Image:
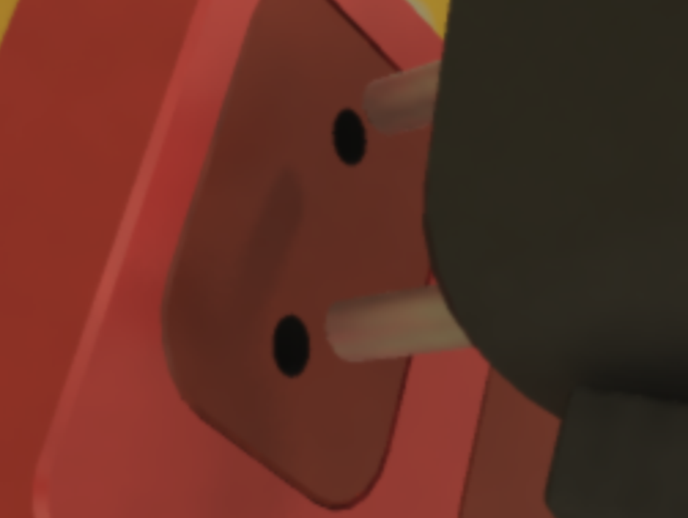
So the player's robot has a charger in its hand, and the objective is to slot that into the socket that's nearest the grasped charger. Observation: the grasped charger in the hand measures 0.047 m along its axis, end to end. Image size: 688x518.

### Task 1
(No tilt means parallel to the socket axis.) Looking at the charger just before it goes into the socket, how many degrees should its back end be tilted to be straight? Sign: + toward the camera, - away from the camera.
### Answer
-6°
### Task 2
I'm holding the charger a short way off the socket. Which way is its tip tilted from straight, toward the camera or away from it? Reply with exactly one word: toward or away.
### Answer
away
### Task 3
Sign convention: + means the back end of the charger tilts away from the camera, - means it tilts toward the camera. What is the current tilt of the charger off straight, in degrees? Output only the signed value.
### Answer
-6
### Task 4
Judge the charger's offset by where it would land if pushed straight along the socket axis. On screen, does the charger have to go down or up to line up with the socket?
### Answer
Down
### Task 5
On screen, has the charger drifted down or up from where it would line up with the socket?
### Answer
Up
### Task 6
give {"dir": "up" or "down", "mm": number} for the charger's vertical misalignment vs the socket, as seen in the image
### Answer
{"dir": "up", "mm": 2}
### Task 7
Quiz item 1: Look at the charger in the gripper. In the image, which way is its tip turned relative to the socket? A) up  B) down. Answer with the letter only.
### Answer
B
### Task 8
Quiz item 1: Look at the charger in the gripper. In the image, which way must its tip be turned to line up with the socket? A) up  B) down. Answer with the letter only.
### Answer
A
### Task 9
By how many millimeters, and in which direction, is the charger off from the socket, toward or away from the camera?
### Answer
5 mm toward the camera
